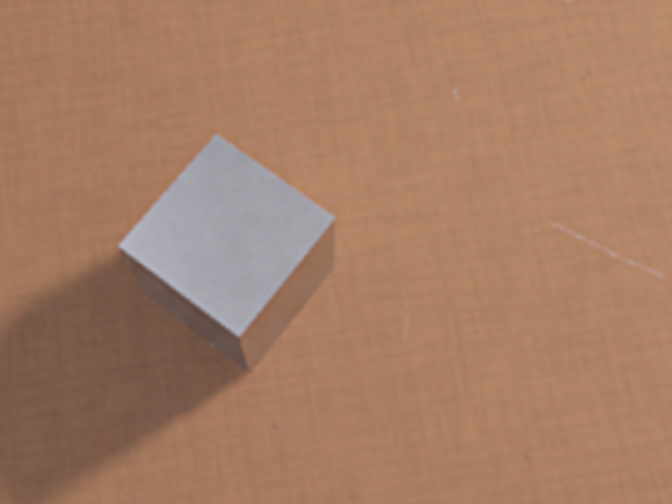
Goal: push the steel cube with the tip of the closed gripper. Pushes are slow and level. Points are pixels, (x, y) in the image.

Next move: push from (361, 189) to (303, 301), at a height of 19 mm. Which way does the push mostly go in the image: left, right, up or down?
down

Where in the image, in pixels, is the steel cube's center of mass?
(233, 257)

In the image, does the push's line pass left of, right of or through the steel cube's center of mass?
Right of it

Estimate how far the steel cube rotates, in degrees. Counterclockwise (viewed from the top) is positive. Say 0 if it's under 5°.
-46
